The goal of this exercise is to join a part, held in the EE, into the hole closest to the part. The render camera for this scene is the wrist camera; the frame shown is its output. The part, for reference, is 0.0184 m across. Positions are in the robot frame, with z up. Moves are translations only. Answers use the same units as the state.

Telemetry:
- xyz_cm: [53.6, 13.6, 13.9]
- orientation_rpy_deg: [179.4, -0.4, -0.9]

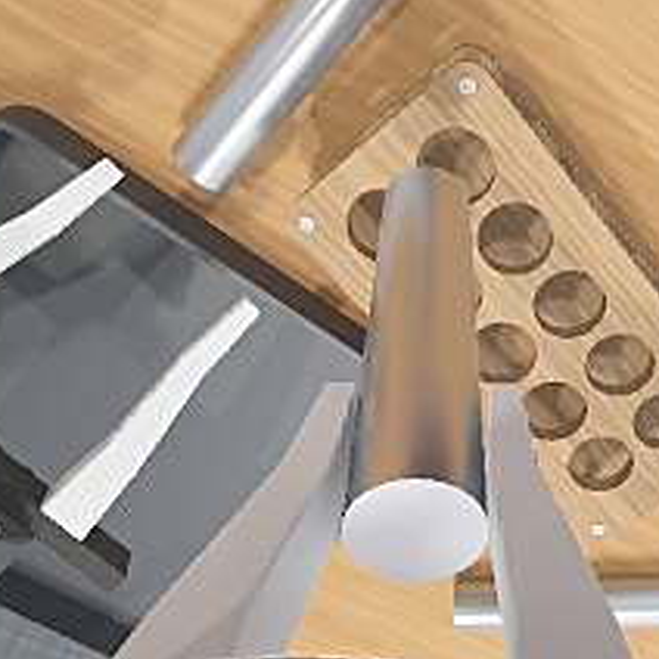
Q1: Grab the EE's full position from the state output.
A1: [53.6, 13.6, 13.9]
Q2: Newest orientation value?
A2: [179.4, -0.4, -0.9]
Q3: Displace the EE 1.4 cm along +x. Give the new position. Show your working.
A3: Now at [53.6, 13.6, 13.9]
Move by [1.4, 0.0, 0.0]
x: 53.6 + 1.4 = 55.0
y: 13.6 + 0.0 = 13.6
z: 13.9 + 0.0 = 13.9
Answer: [55.0, 13.6, 13.9]
